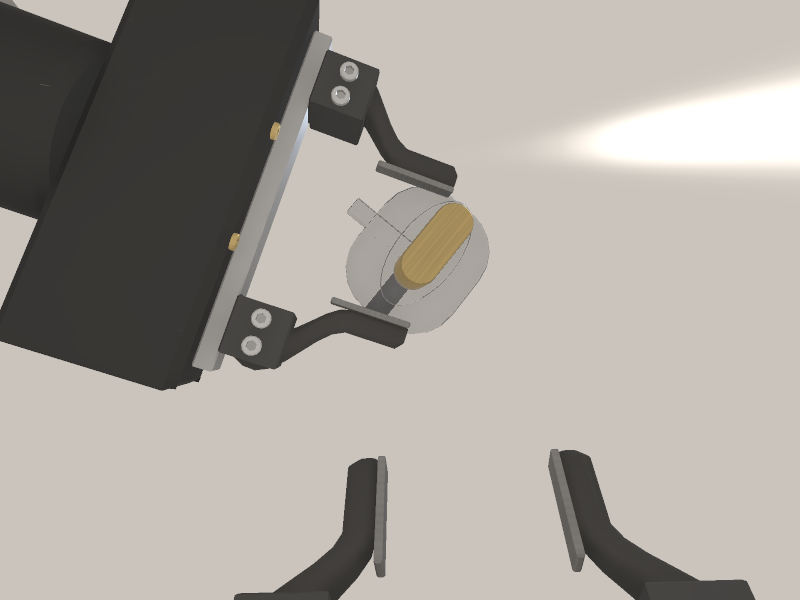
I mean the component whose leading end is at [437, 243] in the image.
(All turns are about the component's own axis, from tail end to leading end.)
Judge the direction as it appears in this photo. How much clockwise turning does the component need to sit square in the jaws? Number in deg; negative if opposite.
-21

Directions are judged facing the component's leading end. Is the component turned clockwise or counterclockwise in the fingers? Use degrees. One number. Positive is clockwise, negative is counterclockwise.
+21

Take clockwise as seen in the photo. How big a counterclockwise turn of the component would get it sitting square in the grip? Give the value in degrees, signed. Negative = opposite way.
+21

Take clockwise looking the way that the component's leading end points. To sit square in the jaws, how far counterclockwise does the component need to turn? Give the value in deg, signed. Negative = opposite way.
-21
